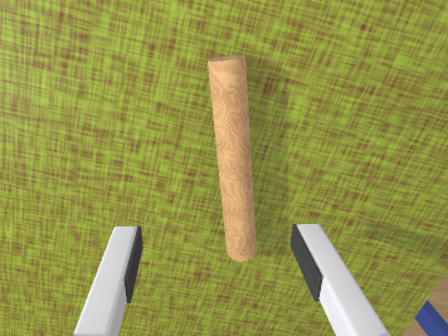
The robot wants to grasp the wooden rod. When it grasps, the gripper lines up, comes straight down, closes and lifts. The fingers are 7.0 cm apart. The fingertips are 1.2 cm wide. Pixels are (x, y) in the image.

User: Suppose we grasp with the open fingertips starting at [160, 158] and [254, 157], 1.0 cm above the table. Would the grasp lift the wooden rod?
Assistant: Yes
